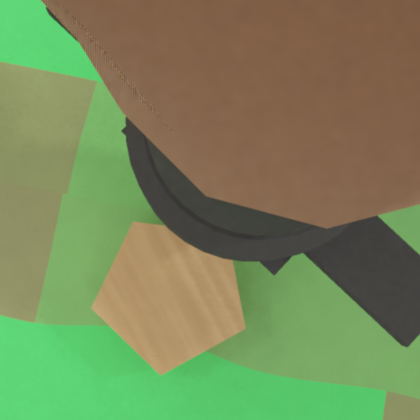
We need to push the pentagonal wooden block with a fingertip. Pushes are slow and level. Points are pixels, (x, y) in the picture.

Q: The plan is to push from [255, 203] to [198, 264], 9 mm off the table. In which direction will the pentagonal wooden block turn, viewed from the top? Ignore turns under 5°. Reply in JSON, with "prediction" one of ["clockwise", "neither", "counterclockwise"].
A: {"prediction": "neither"}
